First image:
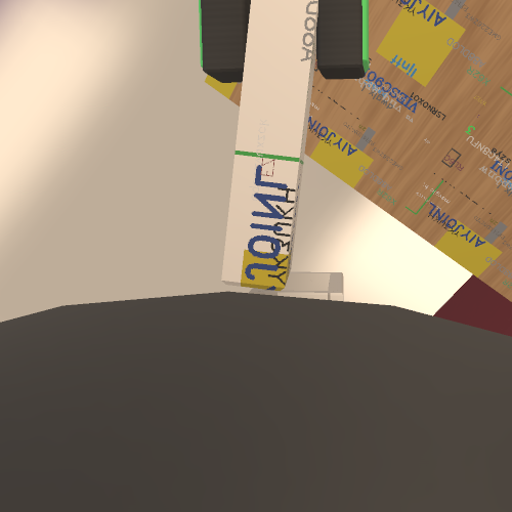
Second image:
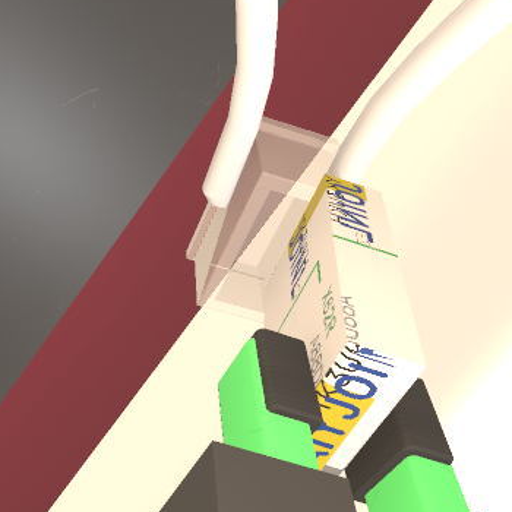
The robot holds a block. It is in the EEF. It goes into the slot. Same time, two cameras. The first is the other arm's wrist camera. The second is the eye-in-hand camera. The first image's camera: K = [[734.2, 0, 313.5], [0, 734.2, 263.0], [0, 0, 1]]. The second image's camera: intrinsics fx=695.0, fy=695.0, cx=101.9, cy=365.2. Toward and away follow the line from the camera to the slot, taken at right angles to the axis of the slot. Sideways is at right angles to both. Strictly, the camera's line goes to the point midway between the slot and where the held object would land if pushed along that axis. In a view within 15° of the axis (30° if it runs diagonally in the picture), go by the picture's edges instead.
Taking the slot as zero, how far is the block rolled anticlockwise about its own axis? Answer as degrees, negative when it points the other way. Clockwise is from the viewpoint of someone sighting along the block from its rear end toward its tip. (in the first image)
2
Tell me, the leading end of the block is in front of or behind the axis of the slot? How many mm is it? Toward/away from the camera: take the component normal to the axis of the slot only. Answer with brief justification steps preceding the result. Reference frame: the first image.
The first image: tip at [259, 278], slot at [300, 281]
The second image: tip at [318, 241], slot at [267, 256]
Let g be the gap along the axis, d the offset away from the first image's camera, and s the offset to the right in the first image
s ≈ -8.4 mm
In the first image it looks 0.6 mm out along the axis: 0.99 g + 0.12 d = 0.6
In the second image it looks -0.8 mm out along the axis: 0.58 g + 0.72 d - 0.39 s = -0.8
Solving: g = 1.4 mm, d = -6.8 mm
So: 6.8 mm in front
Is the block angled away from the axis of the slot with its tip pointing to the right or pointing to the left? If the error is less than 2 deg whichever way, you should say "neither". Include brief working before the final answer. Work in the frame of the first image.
Tip at [259, 278]
50 mm back along its center line: [287, 20]
If it were straight, that would be at [257, 19]
The difference has a component of 30.2 px to the right
At about 5.23 px/mm, that's 30.2 / 5.23 = 5.8 mm
Its rear end leans asin(5.8 / 50) = 7° that way, so its tip points to the left
So: left
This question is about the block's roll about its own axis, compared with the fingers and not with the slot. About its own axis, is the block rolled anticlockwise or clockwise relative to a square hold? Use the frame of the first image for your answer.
anticlockwise
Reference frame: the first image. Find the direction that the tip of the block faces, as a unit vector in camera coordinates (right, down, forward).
[-0.12, 0.99, 0.11]
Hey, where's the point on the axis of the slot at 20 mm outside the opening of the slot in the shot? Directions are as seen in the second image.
[278, 316]
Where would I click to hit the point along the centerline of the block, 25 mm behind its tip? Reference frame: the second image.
[326, 314]
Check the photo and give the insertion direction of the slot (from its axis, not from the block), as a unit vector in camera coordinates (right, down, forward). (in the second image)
[0.07, -0.69, 0.72]
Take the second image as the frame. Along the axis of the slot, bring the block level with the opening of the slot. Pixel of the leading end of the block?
[317, 237]
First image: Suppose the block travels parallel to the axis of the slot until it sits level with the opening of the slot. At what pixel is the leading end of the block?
[259, 285]
